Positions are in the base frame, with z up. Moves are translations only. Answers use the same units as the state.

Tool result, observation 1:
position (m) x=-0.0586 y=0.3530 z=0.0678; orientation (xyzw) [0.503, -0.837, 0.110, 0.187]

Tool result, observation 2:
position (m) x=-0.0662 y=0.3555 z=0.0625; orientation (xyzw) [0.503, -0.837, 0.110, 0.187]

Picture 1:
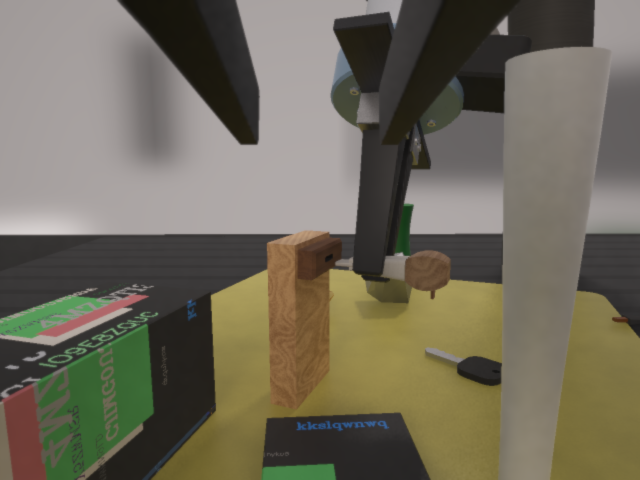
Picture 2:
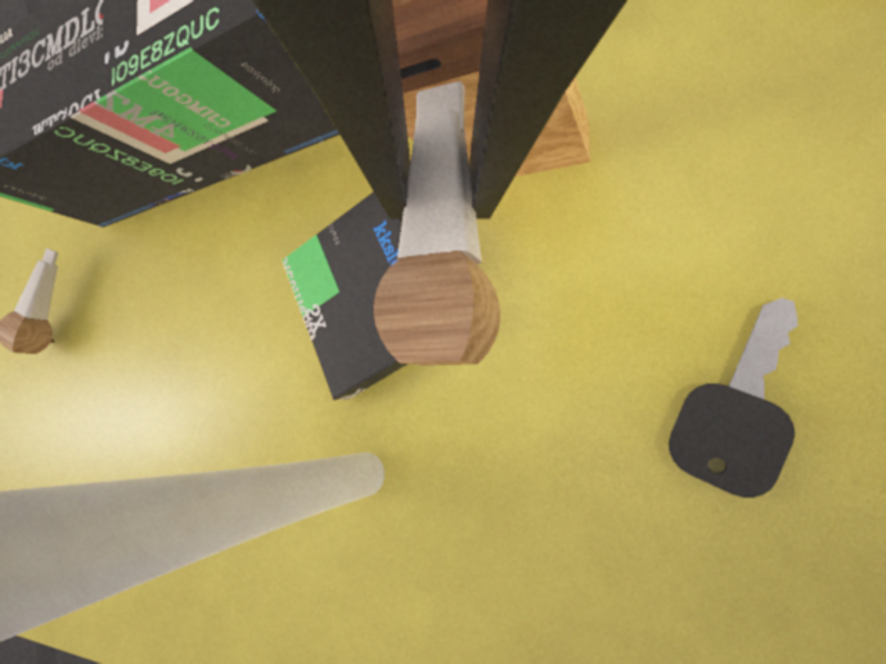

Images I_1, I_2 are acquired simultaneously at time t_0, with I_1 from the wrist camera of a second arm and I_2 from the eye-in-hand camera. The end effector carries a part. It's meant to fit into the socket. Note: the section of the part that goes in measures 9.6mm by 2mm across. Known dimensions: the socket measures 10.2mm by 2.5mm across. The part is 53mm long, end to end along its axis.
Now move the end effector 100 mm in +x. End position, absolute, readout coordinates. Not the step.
x=0.0338 y=0.3555 z=0.0625
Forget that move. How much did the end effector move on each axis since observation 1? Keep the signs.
x=-0.0076 y=0.0025 z=-0.0053
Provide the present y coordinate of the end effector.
0.3555
